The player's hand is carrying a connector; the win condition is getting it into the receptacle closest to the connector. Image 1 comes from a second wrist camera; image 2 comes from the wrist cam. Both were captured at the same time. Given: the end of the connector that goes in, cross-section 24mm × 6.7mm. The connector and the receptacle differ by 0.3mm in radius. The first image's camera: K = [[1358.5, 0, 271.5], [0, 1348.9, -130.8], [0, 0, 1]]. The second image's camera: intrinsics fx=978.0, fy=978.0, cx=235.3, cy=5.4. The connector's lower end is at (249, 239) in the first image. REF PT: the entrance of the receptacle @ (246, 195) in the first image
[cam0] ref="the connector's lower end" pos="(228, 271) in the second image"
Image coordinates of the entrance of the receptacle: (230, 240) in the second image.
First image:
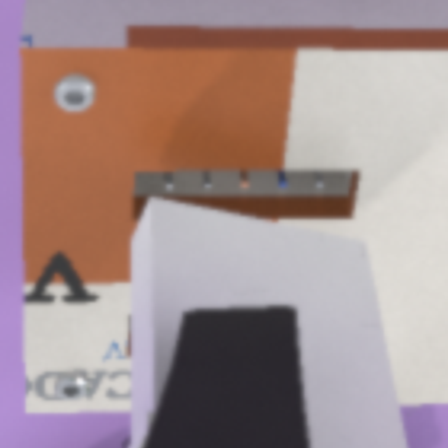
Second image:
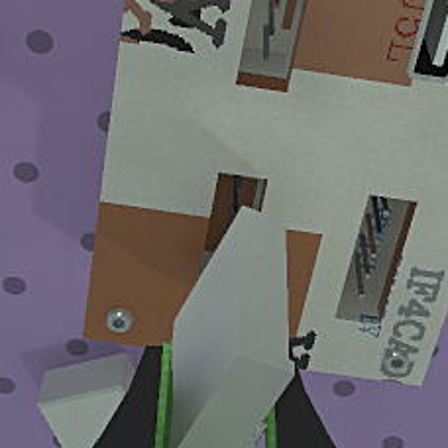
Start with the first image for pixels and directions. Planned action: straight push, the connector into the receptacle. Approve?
No. Turn the connector 16 deg counterclockwise, as seen from its rear end. Then guide it straight in.
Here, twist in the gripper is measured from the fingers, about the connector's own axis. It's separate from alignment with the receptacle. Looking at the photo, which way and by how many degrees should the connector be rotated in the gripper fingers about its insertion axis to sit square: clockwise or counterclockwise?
counterclockwise, 25°
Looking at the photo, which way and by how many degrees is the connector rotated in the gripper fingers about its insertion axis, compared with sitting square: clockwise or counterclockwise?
clockwise, 25°
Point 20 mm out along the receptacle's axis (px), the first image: (261, 342)
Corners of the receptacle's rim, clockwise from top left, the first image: (134, 170), (360, 170), (353, 218), (132, 220)
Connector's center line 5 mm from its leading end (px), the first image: (253, 275)
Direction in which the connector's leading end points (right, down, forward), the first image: [-0.09, -0.51, 0.85]
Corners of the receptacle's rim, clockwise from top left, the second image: (218, 171), (268, 179), (240, 304), (194, 297)
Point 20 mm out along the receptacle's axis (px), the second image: (225, 339)
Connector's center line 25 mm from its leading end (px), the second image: (221, 410)
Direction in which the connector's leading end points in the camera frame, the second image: [0.03, -0.45, 0.89]
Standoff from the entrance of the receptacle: 7 mm
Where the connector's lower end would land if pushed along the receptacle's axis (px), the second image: (229, 241)
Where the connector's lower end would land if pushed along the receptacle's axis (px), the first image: (244, 195)
